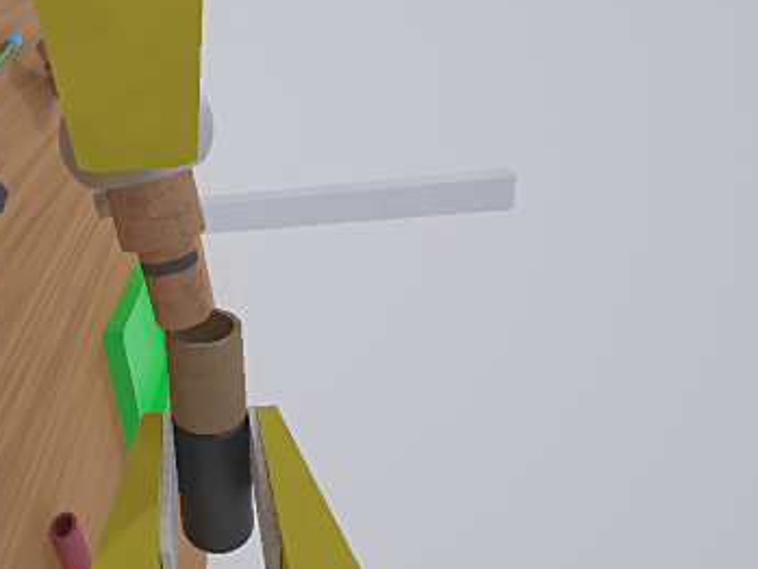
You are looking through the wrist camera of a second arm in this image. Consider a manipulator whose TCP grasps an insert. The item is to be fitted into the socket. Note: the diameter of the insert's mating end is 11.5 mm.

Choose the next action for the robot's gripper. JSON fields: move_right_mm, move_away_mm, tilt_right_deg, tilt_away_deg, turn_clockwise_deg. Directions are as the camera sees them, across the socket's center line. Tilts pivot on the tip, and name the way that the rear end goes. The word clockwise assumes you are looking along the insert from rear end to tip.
{"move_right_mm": 3.6, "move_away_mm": -0.3, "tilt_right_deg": 9, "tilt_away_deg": -3, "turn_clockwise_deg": 0}
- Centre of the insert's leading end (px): x=183, y=316
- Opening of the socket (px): x=202, y=326
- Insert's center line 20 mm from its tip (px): x=159, y=221
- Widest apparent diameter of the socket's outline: 63 px
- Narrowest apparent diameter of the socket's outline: 32 px
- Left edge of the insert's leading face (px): x=157, y=322
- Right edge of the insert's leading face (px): x=210, y=310
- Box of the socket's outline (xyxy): [171, 311, 234, 343]
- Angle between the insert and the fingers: 10°
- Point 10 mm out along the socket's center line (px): x=198, y=279
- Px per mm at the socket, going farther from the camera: 2.5
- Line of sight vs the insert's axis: 66°
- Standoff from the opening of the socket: 2 mm
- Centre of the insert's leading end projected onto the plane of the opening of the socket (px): x=184, y=326
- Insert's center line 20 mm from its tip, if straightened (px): x=175, y=220
